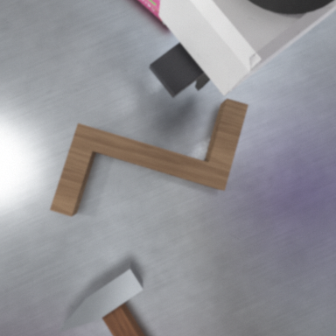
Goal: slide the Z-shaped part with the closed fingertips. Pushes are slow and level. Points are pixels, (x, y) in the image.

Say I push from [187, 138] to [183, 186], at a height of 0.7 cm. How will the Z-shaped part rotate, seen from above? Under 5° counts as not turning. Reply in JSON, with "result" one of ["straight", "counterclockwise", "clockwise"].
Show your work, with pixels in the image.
In the image, it goes mostly down.
The center of mass is at [150, 157].
The push's line passes right of the center of mass.
Pushing down, right of the center of mass, turns it clockwise.
Answer: {"result": "clockwise"}
